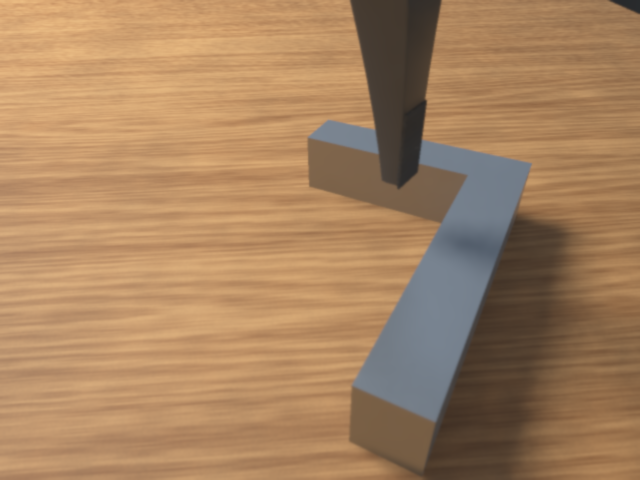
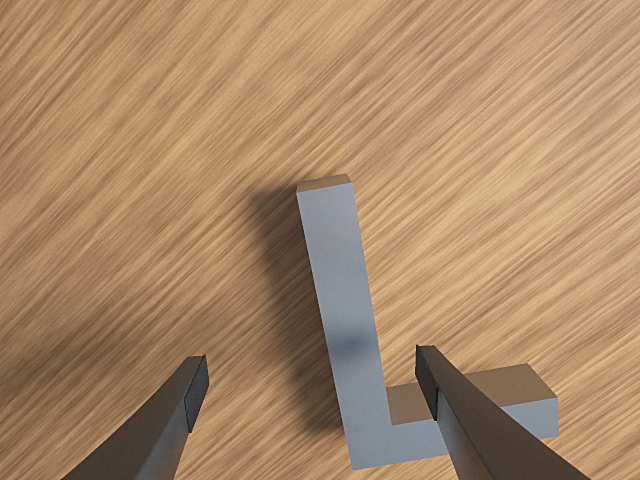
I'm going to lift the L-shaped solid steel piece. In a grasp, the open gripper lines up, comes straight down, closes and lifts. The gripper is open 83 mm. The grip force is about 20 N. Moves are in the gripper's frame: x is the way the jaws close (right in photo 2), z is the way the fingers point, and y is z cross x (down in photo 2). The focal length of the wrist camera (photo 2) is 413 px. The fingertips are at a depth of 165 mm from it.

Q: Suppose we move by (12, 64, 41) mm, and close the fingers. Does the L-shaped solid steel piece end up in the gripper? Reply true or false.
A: false
